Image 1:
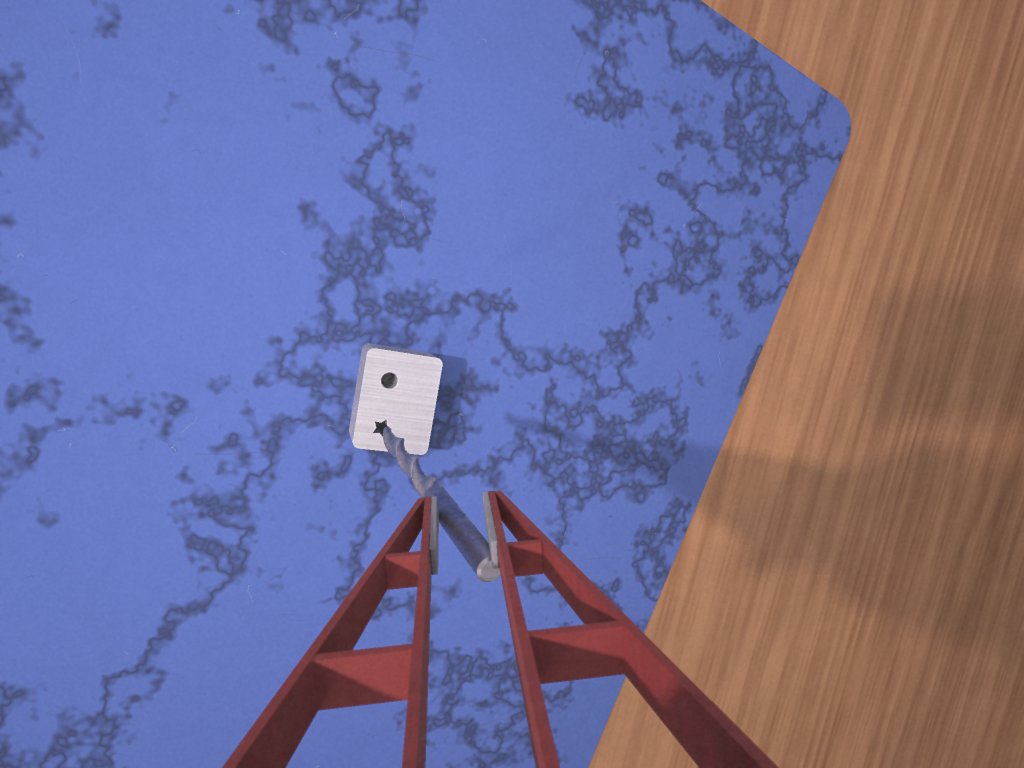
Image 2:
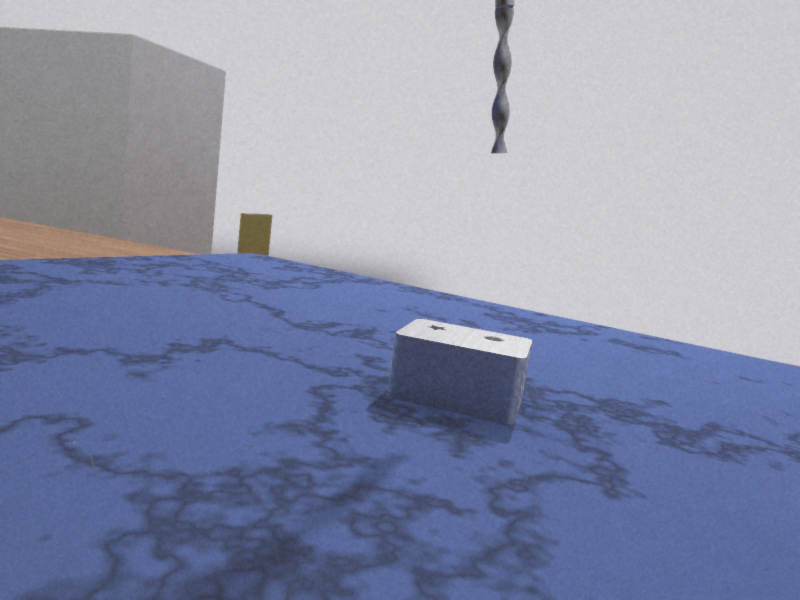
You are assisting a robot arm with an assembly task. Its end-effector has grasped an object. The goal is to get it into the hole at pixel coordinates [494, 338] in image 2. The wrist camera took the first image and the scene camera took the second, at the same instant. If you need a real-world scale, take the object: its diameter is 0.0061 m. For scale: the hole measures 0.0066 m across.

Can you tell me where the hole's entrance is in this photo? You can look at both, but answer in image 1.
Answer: (389, 380)

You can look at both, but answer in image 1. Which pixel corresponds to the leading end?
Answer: (388, 435)

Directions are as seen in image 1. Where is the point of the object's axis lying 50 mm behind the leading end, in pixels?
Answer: (441, 503)

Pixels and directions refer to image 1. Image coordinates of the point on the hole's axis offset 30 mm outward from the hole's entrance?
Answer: (400, 393)

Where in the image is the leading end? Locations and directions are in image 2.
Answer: (499, 153)

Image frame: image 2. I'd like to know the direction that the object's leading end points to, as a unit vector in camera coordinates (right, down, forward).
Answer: [0.01, 0.96, 0.28]

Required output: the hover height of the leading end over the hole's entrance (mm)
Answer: 61.8 mm

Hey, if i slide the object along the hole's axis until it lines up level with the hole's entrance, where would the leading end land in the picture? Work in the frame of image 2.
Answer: (471, 330)

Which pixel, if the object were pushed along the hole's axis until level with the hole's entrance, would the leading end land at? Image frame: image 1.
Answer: (368, 399)

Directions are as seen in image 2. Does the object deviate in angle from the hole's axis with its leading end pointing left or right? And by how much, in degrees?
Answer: Right, 7 degrees

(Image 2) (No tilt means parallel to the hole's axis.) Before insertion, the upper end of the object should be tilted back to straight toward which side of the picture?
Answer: Right

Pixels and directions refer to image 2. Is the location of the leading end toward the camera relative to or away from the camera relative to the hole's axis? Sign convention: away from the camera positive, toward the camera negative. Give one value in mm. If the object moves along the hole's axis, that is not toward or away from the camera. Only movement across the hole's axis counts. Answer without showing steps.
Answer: 8.1

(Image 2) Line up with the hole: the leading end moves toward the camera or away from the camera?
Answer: Toward

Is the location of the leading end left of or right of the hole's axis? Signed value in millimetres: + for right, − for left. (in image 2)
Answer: -8.1

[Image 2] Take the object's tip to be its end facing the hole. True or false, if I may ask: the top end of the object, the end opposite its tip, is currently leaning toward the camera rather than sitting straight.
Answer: True

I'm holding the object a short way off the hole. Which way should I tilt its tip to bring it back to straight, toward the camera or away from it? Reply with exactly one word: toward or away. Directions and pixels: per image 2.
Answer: toward
